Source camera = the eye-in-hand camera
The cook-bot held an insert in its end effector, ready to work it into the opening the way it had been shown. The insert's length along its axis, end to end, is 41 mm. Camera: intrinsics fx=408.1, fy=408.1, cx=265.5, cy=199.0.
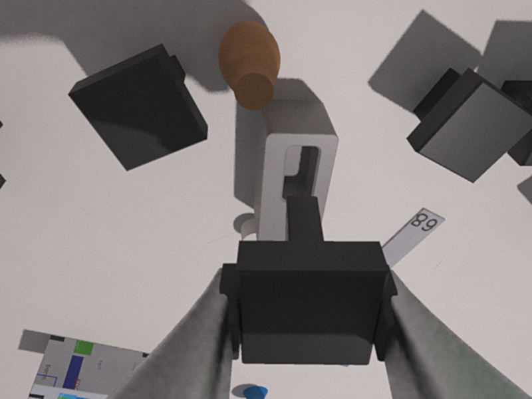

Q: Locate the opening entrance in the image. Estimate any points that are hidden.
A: (300, 175)
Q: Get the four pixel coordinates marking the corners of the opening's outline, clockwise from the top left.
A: (288, 146), (320, 147), (310, 201), (281, 201)
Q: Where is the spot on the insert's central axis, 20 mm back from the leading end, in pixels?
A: (303, 267)
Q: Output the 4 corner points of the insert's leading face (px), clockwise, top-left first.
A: (286, 195), (317, 196), (313, 256), (284, 256)
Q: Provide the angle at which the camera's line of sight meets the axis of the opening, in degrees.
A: 37
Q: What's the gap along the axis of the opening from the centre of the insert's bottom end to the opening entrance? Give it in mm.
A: 46.8 mm
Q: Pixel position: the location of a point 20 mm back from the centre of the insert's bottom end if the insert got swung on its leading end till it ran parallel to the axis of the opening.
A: (309, 271)
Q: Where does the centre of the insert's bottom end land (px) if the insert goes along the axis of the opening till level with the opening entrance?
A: (284, 154)
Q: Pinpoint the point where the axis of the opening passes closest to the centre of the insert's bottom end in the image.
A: (318, 249)
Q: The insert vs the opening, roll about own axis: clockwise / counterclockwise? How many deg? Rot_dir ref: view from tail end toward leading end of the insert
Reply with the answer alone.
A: 4 degrees counterclockwise
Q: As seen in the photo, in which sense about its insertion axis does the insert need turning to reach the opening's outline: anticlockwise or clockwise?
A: clockwise
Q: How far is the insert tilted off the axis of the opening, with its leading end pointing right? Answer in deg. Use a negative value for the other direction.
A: 4
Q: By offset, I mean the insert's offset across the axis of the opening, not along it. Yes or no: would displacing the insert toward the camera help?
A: No
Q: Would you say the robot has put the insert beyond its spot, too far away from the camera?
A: No
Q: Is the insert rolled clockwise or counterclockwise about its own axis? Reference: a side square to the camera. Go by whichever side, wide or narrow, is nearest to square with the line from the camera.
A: Clockwise
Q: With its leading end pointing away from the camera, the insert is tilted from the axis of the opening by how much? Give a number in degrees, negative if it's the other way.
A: 6
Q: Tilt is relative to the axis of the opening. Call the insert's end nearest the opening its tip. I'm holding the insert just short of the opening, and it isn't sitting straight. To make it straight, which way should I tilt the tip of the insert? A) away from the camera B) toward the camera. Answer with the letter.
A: B
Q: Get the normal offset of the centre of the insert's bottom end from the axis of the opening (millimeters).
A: 13.7
